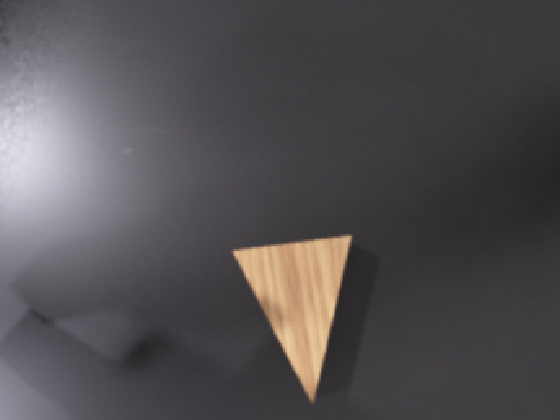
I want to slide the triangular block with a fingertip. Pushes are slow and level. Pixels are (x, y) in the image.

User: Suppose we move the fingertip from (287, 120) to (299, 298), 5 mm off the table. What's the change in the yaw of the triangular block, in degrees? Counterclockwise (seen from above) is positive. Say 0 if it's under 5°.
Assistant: 0
